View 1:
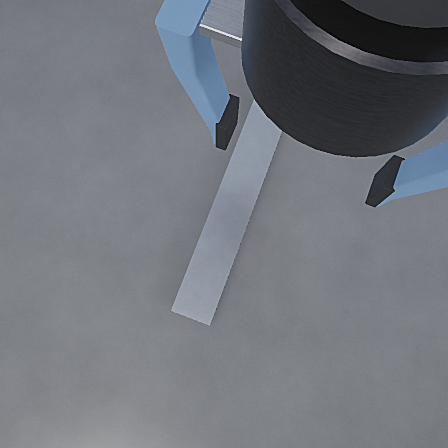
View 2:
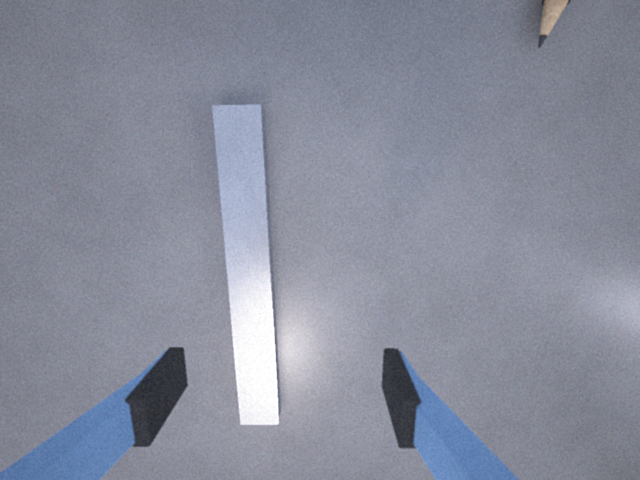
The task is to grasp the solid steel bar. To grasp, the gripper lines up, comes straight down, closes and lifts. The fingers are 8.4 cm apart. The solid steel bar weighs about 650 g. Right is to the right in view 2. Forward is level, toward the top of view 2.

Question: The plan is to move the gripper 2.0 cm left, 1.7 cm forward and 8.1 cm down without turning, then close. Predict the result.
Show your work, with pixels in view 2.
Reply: Open fingertips: [206, 268] and [329, 269]
Their height above the table: 0.7 cm
Way in: clear.
The fingers overlap it by 0.6 cm from their tips.
Width at the pads: 2.9 cm
Once gripped, the pads press on it head-on.
Weight: about 650 g
Center of mass: [251, 280], 0.9 cm horizontally from the middle of where it's gripped
The pads can hold that.
Answer: It's held firmly, and lifts cleanly.
